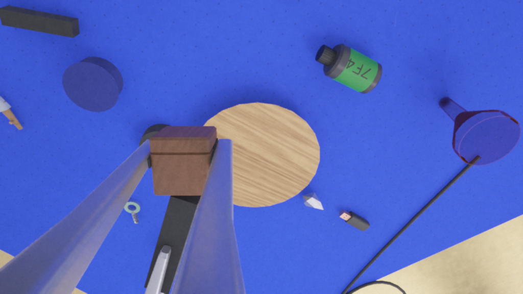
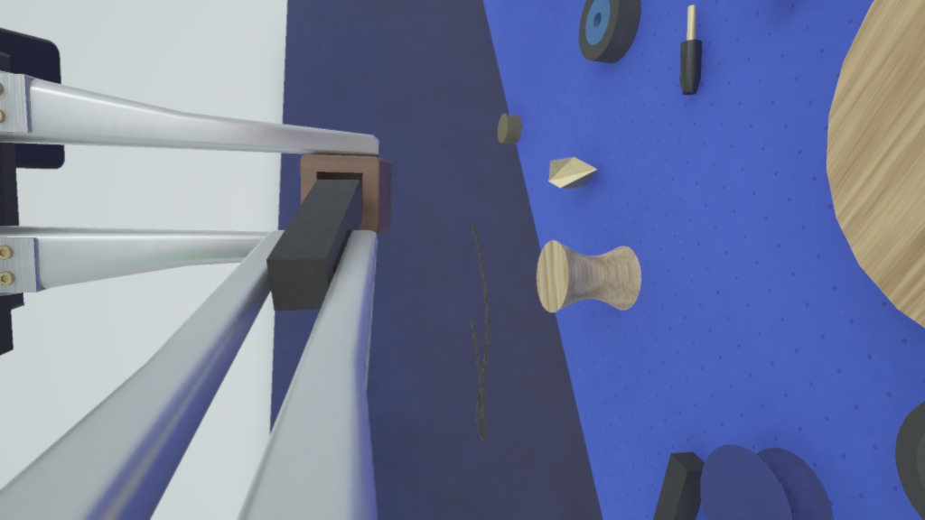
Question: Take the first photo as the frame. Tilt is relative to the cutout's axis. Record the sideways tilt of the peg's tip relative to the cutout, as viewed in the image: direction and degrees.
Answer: Right, 18°

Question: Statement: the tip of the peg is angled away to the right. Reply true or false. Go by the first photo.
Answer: true

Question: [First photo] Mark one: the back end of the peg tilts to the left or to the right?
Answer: left

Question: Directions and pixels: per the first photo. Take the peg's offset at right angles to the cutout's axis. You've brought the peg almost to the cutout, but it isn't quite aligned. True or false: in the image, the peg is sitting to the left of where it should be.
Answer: True

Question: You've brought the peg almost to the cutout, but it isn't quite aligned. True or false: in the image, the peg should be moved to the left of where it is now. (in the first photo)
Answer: False

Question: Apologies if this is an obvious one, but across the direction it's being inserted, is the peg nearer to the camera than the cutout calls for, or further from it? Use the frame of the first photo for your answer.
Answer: further

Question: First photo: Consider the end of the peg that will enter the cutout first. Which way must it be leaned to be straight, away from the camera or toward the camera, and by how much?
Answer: Away from the camera, 8°

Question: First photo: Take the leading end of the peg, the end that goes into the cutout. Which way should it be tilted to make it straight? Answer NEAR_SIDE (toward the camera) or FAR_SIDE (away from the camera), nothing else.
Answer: FAR_SIDE

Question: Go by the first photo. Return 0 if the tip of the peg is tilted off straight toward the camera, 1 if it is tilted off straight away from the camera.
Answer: 0
